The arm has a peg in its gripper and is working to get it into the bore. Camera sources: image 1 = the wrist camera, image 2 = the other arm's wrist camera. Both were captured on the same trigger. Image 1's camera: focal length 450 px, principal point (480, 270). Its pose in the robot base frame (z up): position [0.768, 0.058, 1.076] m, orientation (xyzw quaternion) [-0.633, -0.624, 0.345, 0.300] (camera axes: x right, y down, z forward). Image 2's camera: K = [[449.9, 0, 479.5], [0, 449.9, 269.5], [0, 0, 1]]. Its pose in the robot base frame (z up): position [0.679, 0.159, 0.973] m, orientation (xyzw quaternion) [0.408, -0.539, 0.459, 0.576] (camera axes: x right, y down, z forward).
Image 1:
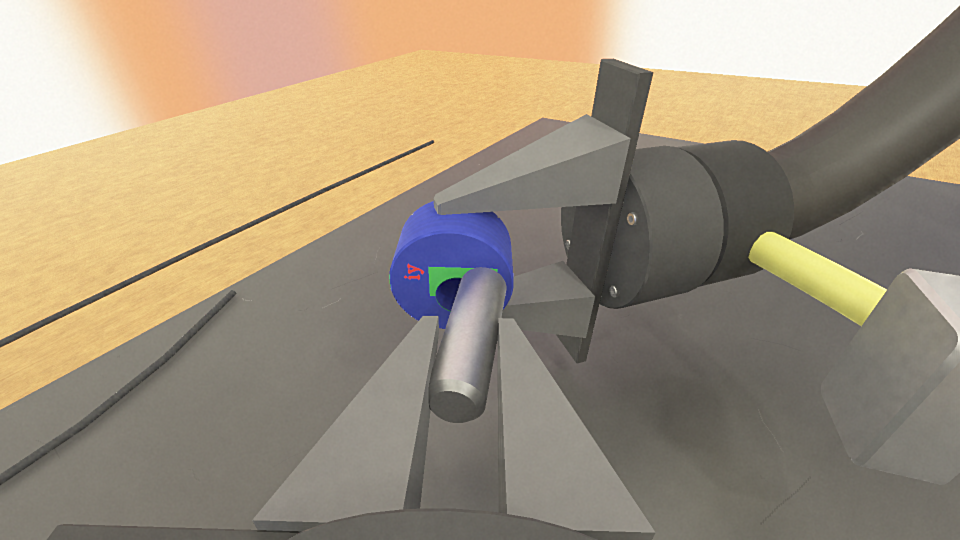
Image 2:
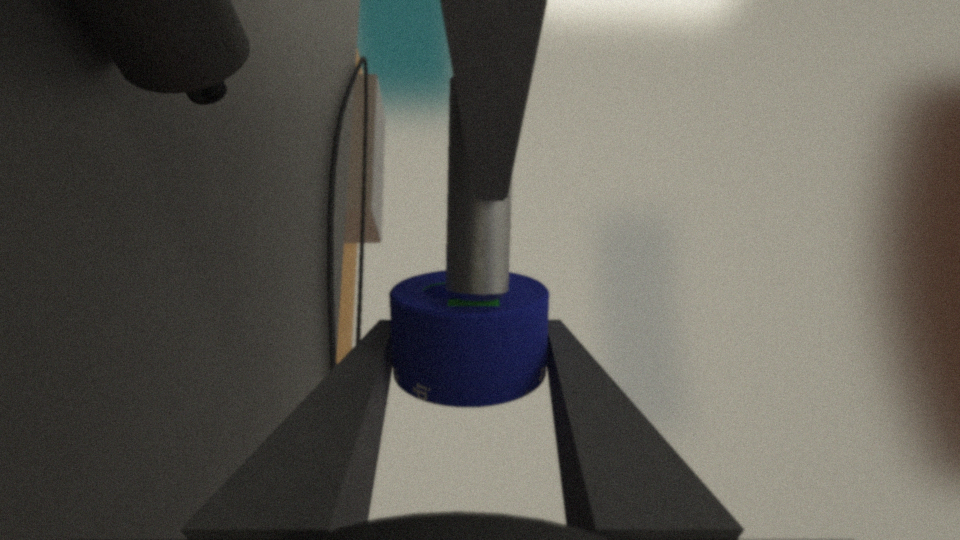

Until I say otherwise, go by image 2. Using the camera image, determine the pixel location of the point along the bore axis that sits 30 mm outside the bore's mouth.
(450, 177)
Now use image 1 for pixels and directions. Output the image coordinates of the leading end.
(484, 283)
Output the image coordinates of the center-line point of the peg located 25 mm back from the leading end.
(472, 330)
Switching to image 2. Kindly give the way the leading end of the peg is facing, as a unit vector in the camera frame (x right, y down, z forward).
[-0.03, 0.99, 0.11]
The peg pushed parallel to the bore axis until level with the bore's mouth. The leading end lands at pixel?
(476, 300)
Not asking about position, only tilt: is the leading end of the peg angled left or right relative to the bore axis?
Left
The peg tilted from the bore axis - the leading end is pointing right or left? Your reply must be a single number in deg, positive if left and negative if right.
2
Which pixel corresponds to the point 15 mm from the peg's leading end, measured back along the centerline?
(478, 237)
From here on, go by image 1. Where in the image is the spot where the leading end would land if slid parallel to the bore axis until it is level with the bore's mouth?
(484, 281)
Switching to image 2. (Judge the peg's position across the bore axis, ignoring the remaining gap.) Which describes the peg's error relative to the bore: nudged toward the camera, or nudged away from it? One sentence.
It's nudged toward the camera.
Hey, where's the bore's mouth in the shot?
(452, 290)
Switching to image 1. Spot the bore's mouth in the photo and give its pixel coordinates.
(458, 295)
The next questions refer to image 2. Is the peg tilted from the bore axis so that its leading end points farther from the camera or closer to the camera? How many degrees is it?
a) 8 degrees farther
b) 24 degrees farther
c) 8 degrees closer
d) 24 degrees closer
c
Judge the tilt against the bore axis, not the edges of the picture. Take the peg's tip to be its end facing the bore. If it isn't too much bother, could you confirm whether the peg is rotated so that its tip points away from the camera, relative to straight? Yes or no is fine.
No
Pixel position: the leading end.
(476, 296)
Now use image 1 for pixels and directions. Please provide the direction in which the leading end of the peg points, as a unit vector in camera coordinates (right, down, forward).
[0.15, -0.55, 0.82]
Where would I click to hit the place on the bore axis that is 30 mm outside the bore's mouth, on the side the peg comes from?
(452, 357)
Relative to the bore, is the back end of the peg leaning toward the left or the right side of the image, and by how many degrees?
Toward the left side, 8 degrees
